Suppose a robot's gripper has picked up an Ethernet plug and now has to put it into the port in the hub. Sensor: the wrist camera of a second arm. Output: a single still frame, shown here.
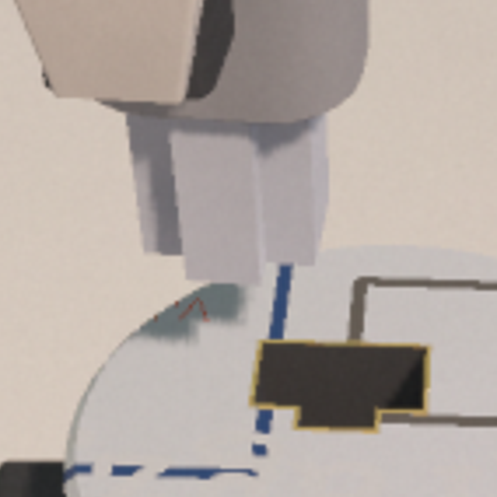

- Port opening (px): (341, 375)
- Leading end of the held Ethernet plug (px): (237, 227)
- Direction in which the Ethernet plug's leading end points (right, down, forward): [0.01, 0.59, 0.81]
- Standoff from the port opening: 12.7 mm
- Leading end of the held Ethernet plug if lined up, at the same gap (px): (339, 231)

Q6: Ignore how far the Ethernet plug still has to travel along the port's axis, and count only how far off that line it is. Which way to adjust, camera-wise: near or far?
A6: Near.

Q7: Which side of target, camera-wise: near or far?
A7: Far.

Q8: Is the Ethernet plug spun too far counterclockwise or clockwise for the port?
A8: Clockwise

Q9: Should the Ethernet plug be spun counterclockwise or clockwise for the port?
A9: Counterclockwise

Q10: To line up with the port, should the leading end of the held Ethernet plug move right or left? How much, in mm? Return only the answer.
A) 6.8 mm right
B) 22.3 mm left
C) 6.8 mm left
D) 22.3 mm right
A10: A

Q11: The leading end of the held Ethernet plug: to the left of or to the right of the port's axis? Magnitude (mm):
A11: 6.8 mm left

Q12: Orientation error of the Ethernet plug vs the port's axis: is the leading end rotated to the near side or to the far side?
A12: Far side

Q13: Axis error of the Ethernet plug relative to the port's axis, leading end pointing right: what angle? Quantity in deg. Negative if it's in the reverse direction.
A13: 1

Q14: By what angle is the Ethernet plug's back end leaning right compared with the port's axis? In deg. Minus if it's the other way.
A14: -1
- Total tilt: 8°
